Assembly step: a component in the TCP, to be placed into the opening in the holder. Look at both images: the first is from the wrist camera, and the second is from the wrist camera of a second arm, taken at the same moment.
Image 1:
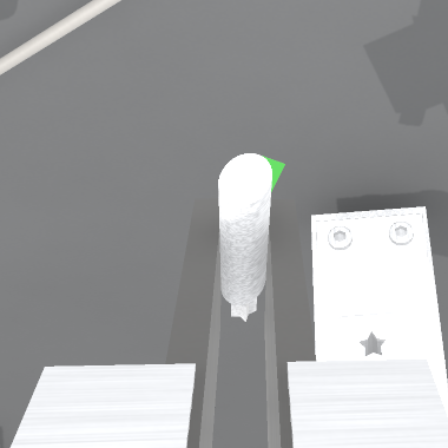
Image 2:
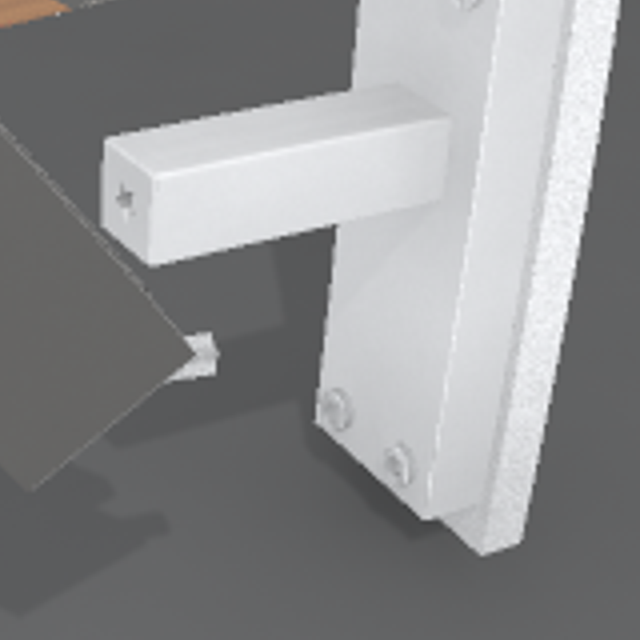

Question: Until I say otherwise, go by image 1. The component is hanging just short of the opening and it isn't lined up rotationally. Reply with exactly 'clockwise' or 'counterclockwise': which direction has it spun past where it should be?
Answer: clockwise
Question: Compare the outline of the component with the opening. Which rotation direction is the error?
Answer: Clockwise
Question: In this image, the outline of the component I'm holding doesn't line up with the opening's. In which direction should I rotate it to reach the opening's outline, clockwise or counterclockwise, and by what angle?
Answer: Counterclockwise, 23°.
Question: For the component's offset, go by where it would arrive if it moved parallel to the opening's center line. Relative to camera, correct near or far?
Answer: Near
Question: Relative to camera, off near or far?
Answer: Far
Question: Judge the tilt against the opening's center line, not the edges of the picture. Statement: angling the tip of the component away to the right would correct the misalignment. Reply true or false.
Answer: true
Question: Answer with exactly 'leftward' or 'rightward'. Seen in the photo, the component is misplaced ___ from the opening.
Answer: leftward
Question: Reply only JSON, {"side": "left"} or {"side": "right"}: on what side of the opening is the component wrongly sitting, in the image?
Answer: {"side": "left"}
